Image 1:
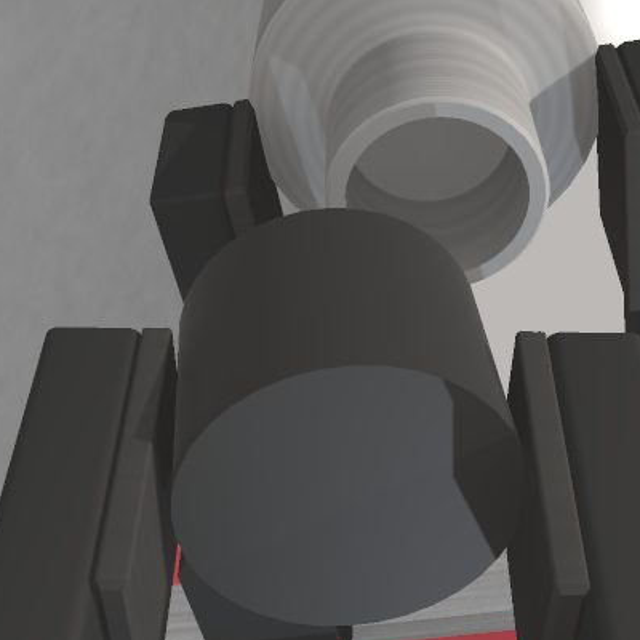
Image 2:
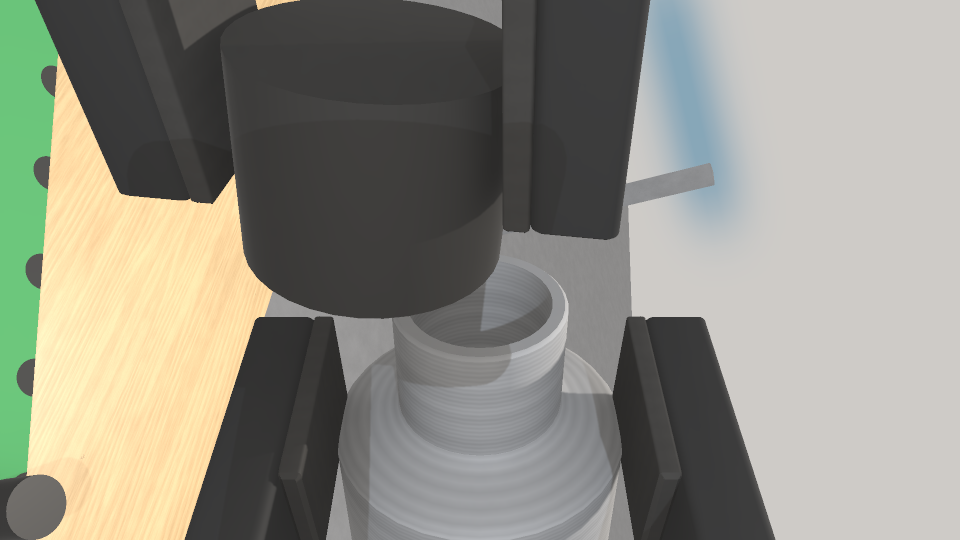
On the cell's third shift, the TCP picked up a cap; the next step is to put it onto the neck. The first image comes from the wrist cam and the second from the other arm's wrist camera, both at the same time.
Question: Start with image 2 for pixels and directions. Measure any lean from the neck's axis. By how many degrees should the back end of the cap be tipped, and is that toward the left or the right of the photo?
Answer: 5°, toward the left.
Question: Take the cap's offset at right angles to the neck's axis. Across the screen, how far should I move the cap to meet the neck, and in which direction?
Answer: 11.8 mm to the right
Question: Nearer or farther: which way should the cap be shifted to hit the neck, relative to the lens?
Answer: Farther
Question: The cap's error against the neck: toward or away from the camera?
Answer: Toward
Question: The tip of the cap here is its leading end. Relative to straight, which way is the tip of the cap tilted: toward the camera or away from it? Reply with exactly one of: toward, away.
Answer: away
